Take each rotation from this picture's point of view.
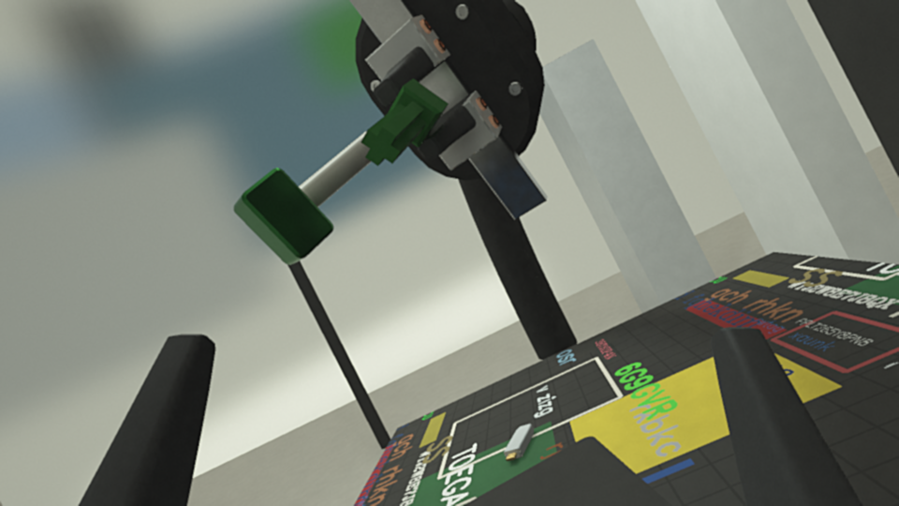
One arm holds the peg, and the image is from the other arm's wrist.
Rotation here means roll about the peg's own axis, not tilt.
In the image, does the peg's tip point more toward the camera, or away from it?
Toward
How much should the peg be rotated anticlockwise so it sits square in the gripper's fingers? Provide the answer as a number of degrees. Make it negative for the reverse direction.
-19
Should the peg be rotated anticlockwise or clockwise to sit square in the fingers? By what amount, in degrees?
Clockwise, 19°
